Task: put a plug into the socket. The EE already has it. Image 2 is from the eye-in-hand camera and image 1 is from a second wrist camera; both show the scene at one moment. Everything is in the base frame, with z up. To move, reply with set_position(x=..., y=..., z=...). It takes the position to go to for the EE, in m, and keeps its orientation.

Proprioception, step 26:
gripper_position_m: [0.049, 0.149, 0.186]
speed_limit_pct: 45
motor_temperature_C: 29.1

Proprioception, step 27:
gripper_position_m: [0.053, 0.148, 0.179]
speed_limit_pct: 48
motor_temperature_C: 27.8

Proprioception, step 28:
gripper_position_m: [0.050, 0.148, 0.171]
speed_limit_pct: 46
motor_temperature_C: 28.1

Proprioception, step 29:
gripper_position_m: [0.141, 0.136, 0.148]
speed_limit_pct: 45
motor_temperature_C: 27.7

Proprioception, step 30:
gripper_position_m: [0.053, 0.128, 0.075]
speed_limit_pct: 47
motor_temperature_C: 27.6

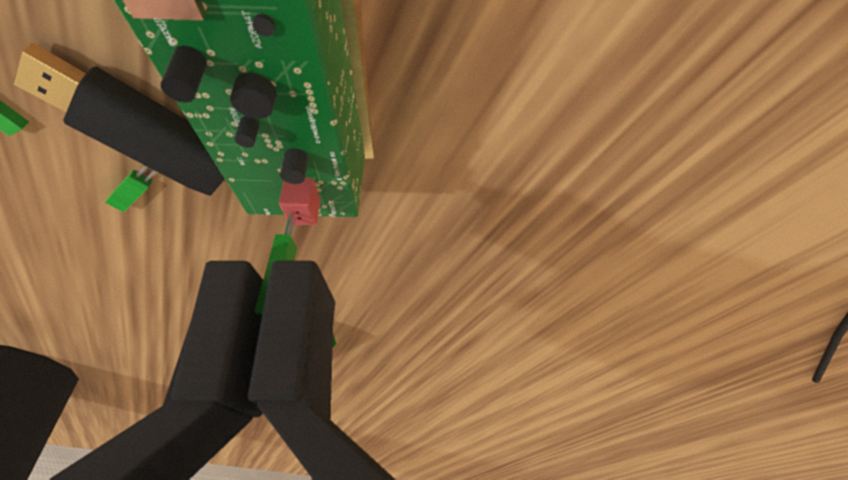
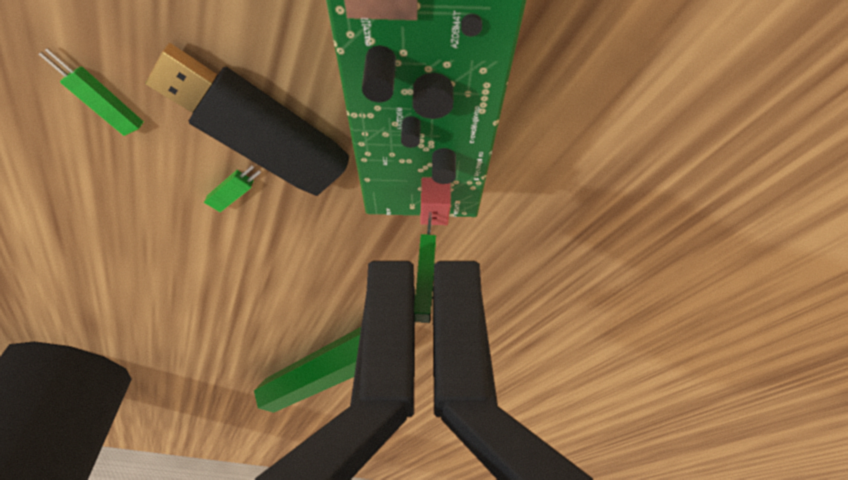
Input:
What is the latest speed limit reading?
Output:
47%

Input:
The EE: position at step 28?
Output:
[0.050, 0.148, 0.171]
